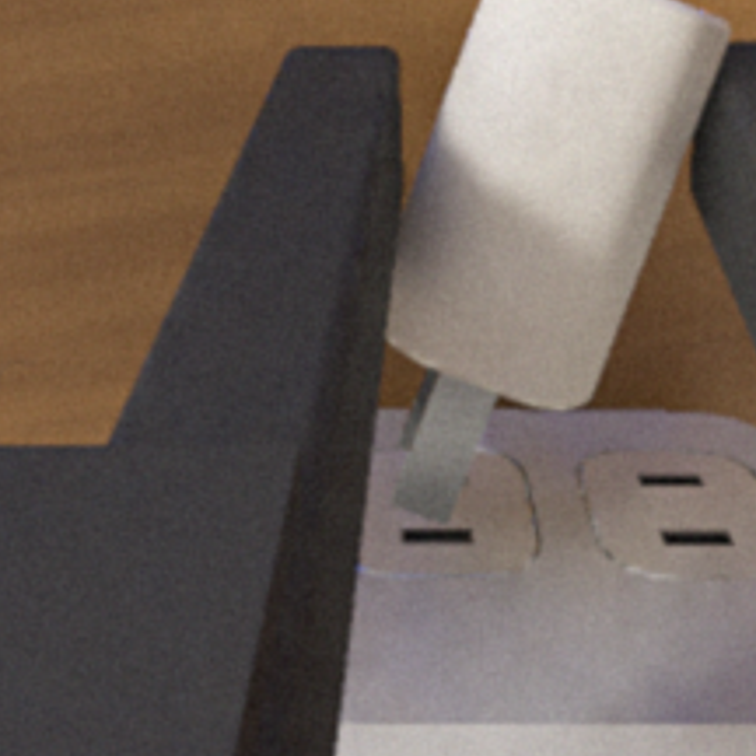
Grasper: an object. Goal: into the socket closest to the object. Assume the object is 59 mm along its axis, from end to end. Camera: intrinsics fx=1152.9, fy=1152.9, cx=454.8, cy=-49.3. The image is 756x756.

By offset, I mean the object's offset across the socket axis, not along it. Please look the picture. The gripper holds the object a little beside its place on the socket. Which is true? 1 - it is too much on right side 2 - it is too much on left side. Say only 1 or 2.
2

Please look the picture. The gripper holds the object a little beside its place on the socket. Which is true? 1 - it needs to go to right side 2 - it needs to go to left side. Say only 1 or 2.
1

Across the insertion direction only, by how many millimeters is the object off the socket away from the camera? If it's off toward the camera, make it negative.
-6 mm

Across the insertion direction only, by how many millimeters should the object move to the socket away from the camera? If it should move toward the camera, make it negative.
+6 mm

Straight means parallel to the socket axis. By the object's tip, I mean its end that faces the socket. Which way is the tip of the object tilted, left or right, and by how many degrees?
Left, 19 degrees
